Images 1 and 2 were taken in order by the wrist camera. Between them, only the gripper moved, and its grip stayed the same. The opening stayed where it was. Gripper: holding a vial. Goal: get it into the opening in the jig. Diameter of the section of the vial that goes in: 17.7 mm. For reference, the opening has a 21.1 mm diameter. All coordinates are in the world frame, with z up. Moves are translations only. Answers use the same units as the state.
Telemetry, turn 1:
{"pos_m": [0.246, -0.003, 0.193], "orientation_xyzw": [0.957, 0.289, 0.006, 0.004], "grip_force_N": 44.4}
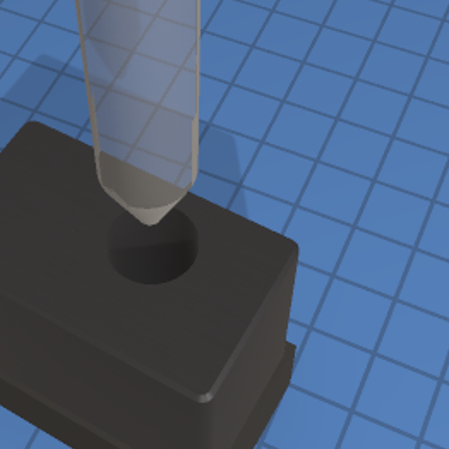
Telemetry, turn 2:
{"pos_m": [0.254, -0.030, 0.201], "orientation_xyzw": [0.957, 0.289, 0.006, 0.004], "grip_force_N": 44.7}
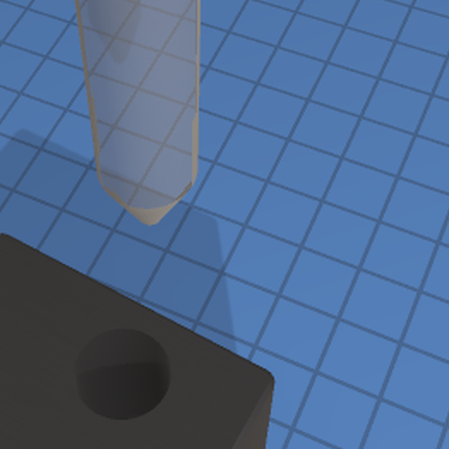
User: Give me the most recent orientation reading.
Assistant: [0.957, 0.289, 0.006, 0.004]
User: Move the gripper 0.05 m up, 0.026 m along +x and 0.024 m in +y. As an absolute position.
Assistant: [0.280, -0.006, 0.251]
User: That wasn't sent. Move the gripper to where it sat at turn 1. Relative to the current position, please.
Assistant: [-0.008, 0.027, -0.008]
